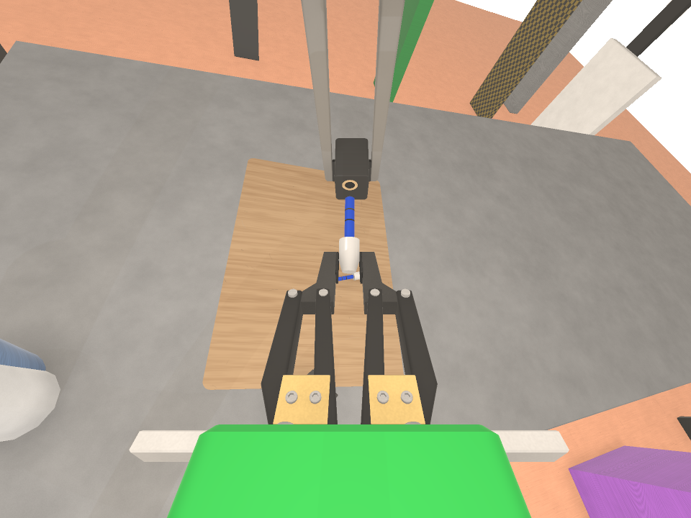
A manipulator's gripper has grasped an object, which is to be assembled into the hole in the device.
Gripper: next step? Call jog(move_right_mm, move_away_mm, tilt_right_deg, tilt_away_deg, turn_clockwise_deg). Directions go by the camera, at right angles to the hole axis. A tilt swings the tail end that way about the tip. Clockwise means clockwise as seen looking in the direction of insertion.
jog(0.0, 0.1, 1, -7, 0)
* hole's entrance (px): (349, 185)
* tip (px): (349, 197)
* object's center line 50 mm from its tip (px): (349, 271)
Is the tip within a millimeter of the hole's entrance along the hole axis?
no
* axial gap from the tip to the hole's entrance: 10.4 mm
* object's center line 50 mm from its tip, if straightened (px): (349, 268)
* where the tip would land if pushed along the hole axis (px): (349, 185)
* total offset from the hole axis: 0.1 mm
